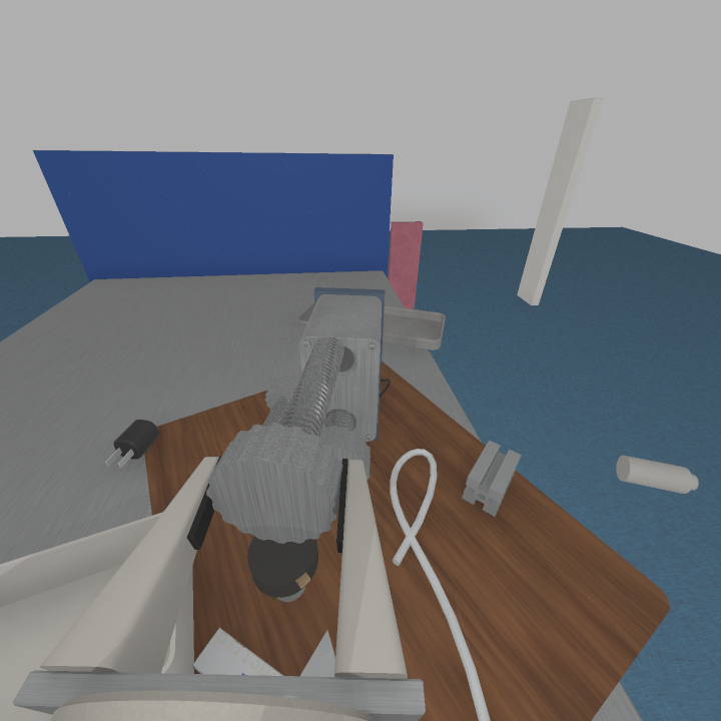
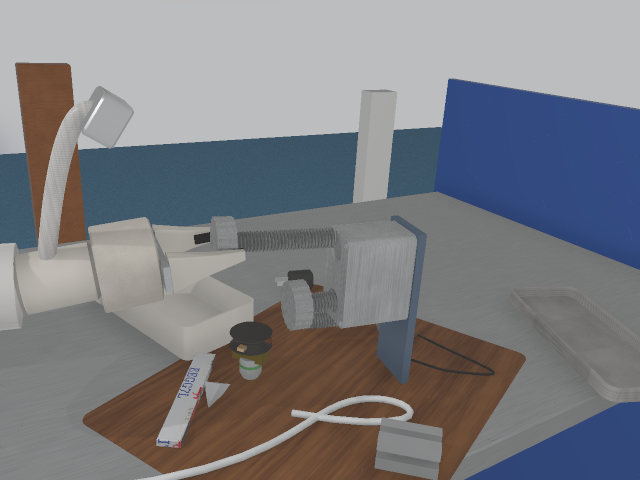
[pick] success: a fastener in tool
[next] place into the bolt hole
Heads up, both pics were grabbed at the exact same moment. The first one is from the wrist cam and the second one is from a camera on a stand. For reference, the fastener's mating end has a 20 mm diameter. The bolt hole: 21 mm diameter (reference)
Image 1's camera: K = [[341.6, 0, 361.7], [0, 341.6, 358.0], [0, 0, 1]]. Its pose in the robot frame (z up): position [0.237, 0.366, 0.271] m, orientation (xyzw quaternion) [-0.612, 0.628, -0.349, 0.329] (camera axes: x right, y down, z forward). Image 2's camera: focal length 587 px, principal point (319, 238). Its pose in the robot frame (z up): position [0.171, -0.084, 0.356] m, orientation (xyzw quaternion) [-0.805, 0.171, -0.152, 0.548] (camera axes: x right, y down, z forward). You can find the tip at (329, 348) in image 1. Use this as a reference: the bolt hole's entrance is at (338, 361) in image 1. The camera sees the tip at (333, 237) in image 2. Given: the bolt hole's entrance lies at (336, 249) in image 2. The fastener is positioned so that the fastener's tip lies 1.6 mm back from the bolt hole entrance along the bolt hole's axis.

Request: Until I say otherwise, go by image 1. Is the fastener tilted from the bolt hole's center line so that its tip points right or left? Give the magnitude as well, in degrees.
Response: 3° right
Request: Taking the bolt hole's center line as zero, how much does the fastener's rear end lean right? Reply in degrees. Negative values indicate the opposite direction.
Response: -3
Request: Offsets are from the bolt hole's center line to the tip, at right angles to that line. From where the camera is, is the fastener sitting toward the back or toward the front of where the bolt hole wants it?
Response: front
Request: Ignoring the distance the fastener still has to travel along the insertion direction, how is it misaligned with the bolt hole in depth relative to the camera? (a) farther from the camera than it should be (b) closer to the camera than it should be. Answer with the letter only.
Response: b
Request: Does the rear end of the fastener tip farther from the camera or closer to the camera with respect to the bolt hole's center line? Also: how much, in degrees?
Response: 0°
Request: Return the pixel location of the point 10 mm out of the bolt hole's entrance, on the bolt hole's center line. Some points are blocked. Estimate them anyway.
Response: (336, 369)
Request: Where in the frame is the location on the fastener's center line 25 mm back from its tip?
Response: (321, 369)
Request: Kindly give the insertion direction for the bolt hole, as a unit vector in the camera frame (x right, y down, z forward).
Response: [0.06, -0.54, 0.84]
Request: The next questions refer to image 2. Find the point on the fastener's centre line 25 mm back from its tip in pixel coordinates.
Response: (308, 238)
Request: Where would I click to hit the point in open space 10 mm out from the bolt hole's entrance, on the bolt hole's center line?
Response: (326, 250)
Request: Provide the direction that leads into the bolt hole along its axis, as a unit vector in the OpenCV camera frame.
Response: [0.93, -0.08, 0.35]
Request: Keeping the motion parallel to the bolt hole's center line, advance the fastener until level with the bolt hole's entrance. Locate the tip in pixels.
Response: (335, 237)
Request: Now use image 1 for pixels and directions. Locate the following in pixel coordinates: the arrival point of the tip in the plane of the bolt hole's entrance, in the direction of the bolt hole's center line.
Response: (330, 347)
